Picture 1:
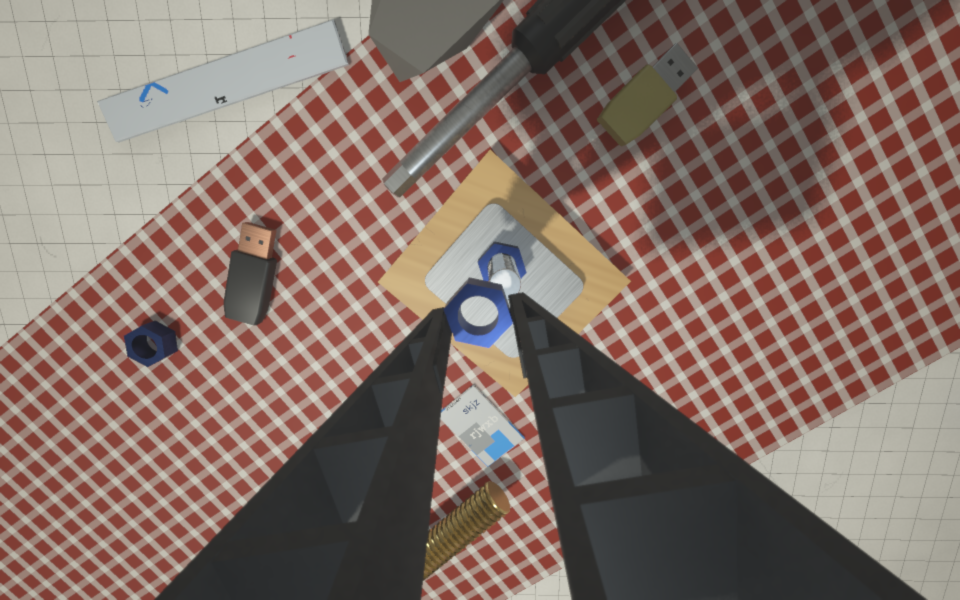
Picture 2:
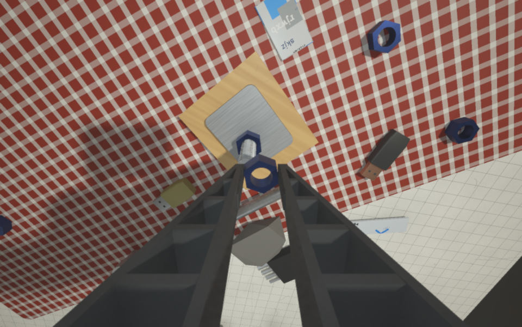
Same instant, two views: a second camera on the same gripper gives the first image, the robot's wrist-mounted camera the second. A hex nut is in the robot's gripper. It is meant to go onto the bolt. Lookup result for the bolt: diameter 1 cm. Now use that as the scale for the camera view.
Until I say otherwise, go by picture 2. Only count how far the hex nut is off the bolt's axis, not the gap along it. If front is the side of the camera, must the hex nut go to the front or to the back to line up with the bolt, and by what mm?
To the back, 3.8 mm.

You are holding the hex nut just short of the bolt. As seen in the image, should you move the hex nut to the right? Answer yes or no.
No

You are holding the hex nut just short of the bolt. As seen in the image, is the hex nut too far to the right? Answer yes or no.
Yes

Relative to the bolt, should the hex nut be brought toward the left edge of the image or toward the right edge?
It should be brought toward the left edge.
